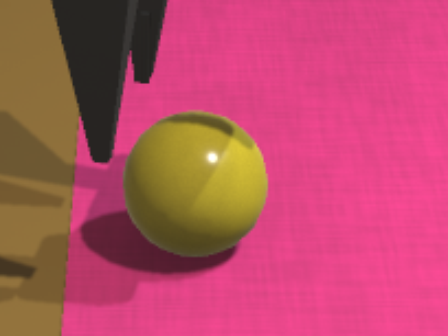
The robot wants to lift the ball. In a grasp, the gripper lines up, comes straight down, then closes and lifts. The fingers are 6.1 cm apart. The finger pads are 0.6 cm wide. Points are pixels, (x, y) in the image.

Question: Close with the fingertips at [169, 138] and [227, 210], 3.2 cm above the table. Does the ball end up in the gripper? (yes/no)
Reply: yes
